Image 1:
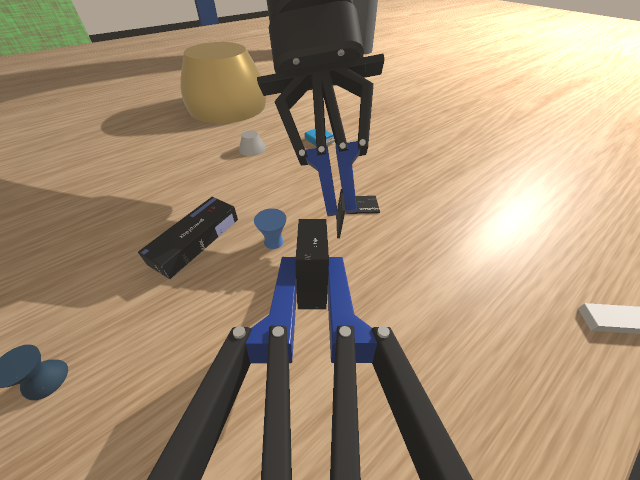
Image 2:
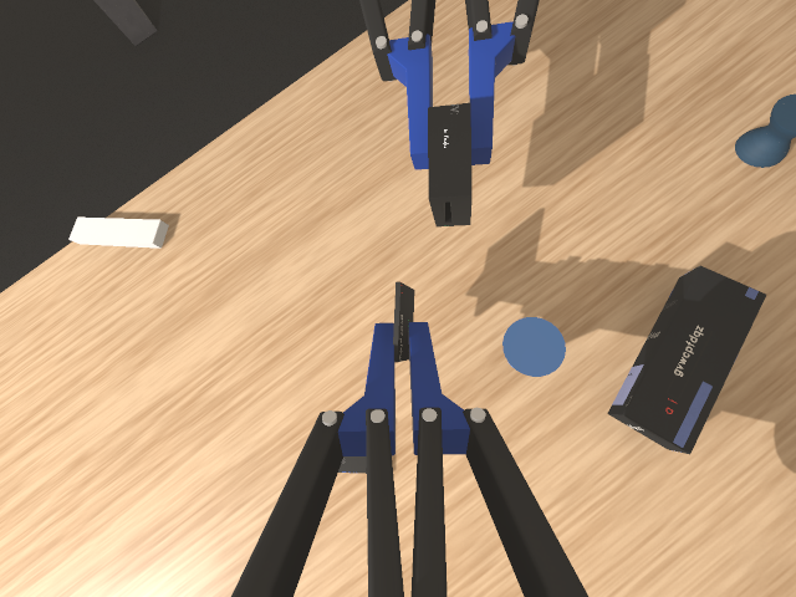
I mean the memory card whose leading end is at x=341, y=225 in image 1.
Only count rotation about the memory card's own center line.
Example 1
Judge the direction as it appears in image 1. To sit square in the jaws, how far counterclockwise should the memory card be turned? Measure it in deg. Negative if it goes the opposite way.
+15.5
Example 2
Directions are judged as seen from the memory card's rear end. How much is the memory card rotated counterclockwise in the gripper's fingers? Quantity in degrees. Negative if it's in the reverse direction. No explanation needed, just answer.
+15.5
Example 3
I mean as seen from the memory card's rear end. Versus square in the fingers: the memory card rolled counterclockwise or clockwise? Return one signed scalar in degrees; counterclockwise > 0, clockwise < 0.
+15.5
